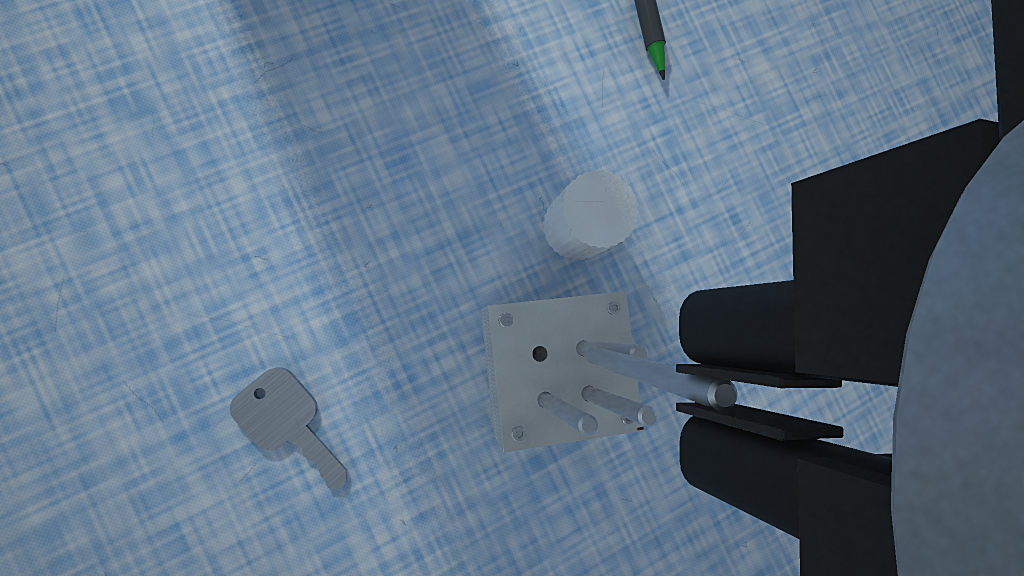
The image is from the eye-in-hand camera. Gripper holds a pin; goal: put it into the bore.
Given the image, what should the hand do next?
Swing the pin's back end 3 deg toward the top of the picture, pivoting on its tip. Move the pin 9.9 mm to the left and 0.7 mm toward the bottom of the picture. Then push it straight in.

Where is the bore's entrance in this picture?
(539, 353)

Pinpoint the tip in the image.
(593, 355)

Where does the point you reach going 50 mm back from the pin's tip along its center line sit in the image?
(673, 379)

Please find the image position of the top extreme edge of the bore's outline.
(539, 345)

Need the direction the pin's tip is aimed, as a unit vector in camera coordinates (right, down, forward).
[-0.14, 0.04, 0.99]

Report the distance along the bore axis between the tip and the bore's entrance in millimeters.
Can't tell exactly from nearly end-on: roughly 18 to 36 mm. A look from the side would help.

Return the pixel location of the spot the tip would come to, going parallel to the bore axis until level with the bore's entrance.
(567, 351)

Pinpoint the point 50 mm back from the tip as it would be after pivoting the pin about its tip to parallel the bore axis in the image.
(677, 366)
